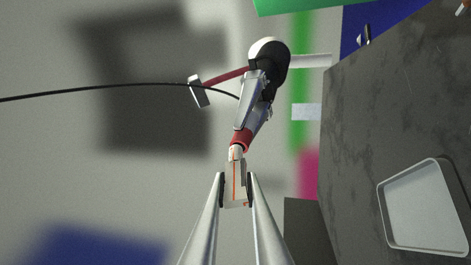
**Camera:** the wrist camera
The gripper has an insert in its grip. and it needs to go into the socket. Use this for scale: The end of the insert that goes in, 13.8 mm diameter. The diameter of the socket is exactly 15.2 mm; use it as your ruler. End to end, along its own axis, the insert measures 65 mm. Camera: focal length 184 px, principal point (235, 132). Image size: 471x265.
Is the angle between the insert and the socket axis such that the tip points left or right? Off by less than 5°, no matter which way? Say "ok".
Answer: left
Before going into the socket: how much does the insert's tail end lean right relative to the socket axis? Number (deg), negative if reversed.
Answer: 14
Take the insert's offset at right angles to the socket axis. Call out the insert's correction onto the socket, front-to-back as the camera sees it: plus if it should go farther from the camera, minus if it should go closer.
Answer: +7.1 mm
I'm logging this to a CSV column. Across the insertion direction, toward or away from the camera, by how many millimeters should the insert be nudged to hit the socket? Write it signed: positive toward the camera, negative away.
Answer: -7.1
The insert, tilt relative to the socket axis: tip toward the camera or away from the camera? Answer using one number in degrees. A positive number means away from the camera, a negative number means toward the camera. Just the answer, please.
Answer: 16
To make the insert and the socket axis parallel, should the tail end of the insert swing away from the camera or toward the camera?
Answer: away
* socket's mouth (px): (238, 147)
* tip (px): (235, 149)
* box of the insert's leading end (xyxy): [229, 144, 242, 154]
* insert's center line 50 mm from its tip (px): (235, 187)
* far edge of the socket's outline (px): (237, 151)
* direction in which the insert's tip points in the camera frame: [0.00, -0.54, 0.84]
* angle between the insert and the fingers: 0°
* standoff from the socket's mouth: 9.8 mm
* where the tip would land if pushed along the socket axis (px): (238, 142)
